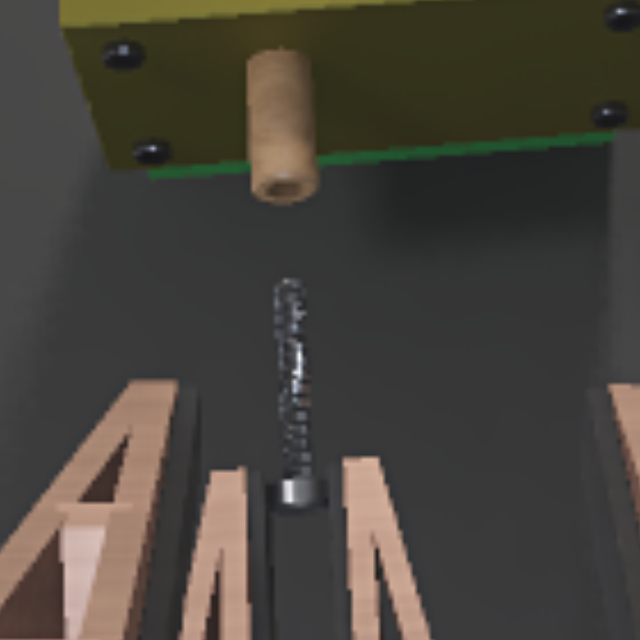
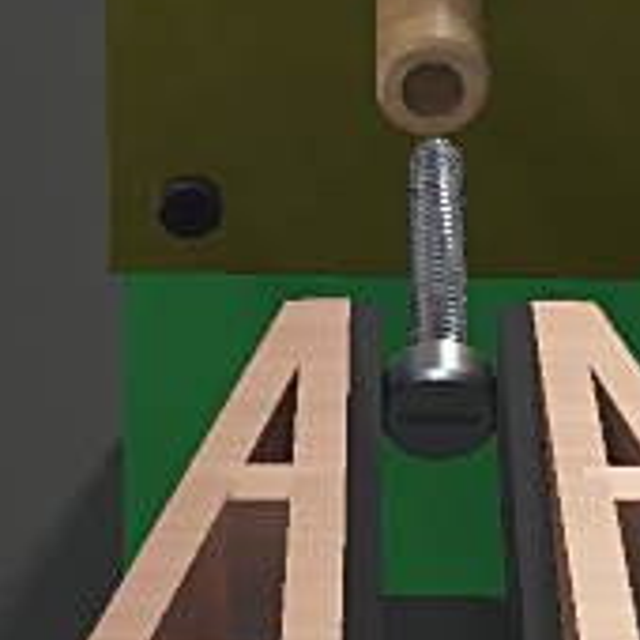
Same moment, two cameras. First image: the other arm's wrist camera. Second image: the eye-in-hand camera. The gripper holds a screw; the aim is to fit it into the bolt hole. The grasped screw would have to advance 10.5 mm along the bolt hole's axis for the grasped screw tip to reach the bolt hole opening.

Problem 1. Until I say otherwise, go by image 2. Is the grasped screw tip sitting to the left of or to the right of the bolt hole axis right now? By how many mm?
0 mm
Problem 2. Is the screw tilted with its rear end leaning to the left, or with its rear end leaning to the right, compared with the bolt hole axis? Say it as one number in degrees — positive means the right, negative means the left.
-1
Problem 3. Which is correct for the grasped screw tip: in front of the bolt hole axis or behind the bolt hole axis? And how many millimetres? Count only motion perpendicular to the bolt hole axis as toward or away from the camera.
In front, 1 mm
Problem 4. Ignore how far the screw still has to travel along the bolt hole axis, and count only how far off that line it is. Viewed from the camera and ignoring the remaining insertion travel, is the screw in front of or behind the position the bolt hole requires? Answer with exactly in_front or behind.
in_front
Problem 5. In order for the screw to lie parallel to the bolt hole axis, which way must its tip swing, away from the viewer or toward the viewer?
Away
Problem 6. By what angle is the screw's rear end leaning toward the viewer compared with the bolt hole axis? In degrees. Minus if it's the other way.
-7
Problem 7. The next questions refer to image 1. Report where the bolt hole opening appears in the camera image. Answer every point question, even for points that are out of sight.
[285, 190]
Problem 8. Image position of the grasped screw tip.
[289, 284]
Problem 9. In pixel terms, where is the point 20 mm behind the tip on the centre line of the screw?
[299, 495]
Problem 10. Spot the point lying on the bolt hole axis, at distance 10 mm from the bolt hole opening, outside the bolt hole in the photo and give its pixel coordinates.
[289, 283]
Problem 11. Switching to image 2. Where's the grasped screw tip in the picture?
[436, 160]
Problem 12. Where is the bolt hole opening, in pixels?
[432, 90]
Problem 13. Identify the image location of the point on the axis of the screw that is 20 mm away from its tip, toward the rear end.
[439, 400]
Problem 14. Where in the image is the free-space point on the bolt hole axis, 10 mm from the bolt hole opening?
[435, 172]
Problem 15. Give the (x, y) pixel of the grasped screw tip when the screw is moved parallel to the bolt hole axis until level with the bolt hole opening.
[433, 74]
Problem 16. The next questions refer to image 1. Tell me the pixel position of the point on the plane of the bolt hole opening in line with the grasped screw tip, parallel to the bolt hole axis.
[284, 185]
